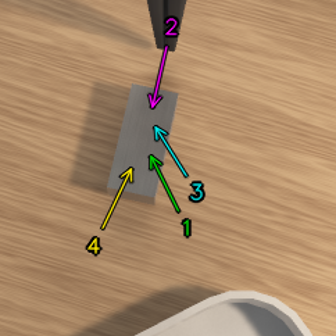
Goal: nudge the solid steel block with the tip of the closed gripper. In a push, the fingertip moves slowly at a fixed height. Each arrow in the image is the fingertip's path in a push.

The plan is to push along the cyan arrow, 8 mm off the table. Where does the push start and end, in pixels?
From [186, 175] to [155, 127]

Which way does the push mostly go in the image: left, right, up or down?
up

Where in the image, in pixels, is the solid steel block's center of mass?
[143, 144]

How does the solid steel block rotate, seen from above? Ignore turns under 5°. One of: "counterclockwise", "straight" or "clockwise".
counterclockwise
